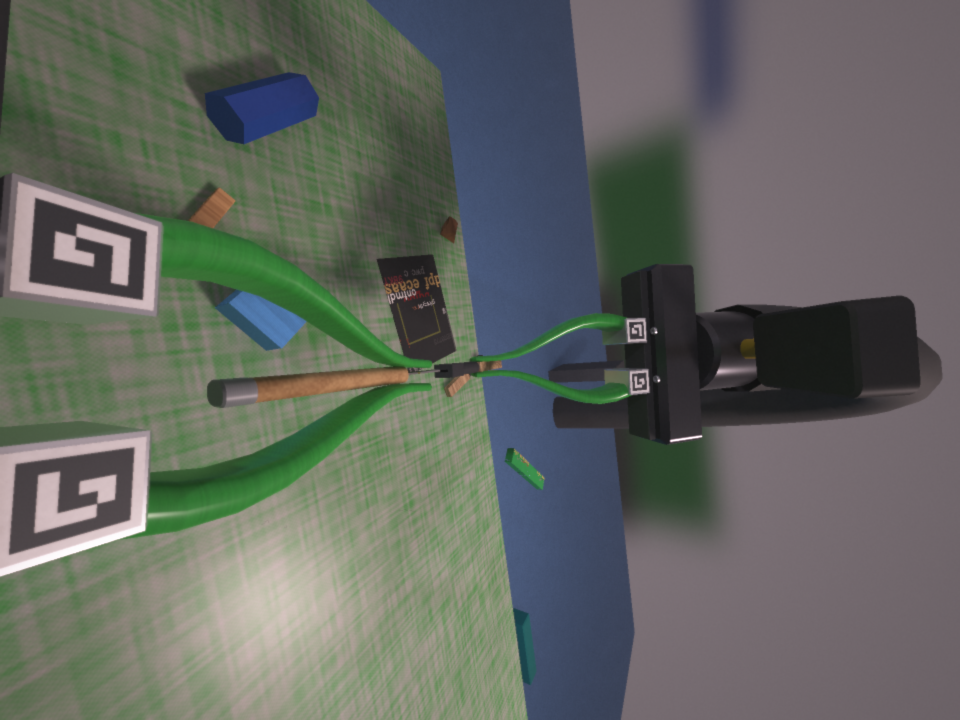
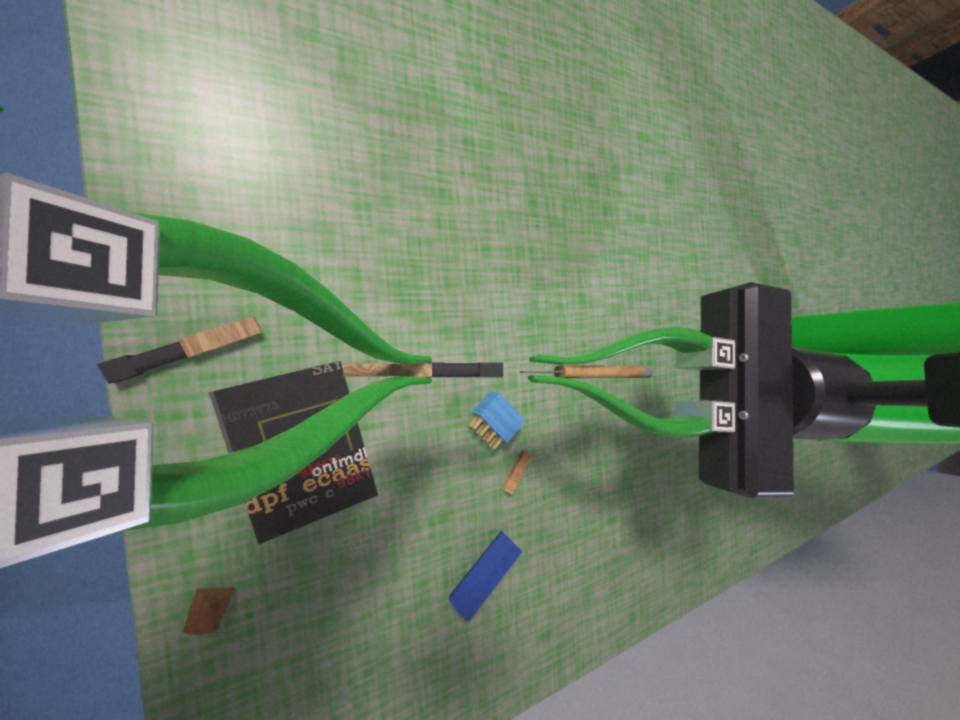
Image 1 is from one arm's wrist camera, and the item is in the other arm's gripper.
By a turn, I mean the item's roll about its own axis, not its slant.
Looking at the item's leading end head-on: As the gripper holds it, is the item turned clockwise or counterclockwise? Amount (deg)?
0.0°
